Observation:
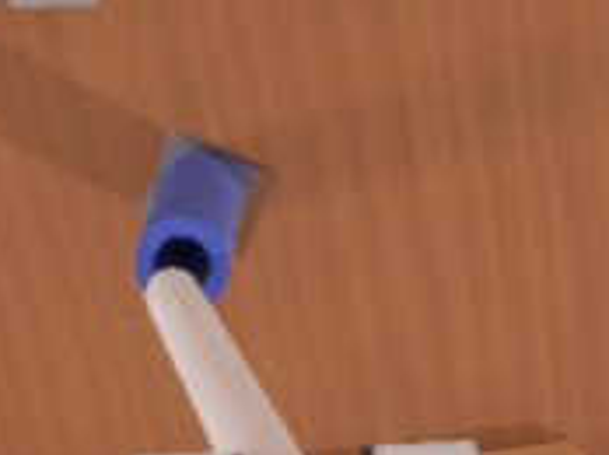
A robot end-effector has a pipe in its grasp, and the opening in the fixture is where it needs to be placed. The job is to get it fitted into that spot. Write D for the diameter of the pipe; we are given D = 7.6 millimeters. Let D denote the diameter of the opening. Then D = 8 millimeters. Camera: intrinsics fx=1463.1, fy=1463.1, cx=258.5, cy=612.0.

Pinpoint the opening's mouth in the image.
(182,264)
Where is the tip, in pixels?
(172,295)
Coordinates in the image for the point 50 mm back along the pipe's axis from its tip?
(232,407)
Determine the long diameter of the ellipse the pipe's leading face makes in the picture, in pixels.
54 px
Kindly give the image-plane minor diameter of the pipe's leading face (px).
52 px
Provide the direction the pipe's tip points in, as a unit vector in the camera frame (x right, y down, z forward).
[-0.19, -0.44, 0.88]
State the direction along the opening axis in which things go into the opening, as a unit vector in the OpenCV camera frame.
[0.01, -0.46, 0.89]
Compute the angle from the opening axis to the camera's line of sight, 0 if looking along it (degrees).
15°
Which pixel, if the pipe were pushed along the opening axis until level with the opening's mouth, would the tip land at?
(172,293)
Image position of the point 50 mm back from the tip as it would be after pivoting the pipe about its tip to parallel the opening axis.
(144,416)
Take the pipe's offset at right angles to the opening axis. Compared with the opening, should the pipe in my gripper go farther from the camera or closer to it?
It should go closer to the camera.
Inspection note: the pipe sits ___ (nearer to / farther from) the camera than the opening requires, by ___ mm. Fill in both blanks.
Farther from, 4.3 mm
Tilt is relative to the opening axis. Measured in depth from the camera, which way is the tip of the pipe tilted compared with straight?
Away from the camera
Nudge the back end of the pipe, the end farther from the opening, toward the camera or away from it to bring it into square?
Away from it
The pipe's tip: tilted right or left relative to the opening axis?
left
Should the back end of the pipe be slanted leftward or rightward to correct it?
It should be slanted leftward.
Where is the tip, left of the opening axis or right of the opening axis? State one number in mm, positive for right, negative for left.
-0.4
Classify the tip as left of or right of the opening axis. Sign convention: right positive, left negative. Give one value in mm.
-0.4
